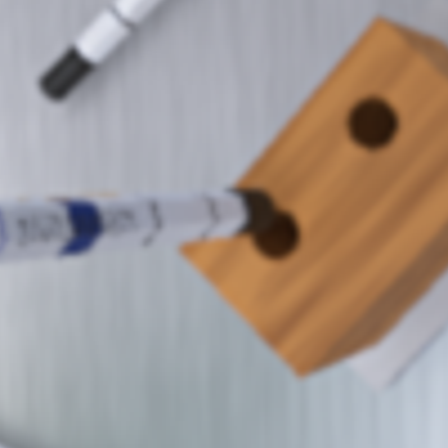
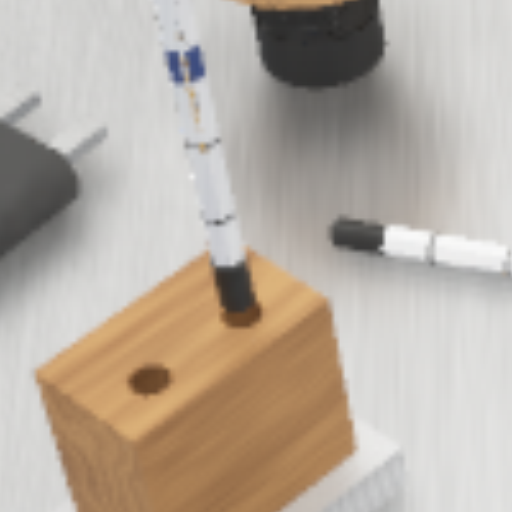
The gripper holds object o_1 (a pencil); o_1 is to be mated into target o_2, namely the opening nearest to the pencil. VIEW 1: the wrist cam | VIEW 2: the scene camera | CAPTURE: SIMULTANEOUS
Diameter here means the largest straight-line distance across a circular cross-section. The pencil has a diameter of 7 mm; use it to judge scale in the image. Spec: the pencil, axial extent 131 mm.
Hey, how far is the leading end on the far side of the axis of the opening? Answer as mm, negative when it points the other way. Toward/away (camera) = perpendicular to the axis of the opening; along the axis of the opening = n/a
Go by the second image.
-4
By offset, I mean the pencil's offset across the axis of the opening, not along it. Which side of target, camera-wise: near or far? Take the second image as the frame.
Near.
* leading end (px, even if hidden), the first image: (257, 210)
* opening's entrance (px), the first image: (275, 234)
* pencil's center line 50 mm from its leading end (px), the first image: (110, 222)
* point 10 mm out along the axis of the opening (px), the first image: (252, 237)
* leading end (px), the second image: (238, 303)
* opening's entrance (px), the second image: (241, 313)
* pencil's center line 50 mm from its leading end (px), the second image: (195, 108)
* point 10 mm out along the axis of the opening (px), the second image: (233, 276)
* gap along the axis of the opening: 6 mm
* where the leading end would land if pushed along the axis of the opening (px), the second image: (243, 326)
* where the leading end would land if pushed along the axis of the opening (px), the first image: (271, 209)
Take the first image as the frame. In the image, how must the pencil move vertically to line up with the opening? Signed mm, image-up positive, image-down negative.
-4 mm
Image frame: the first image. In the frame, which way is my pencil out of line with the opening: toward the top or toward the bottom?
top
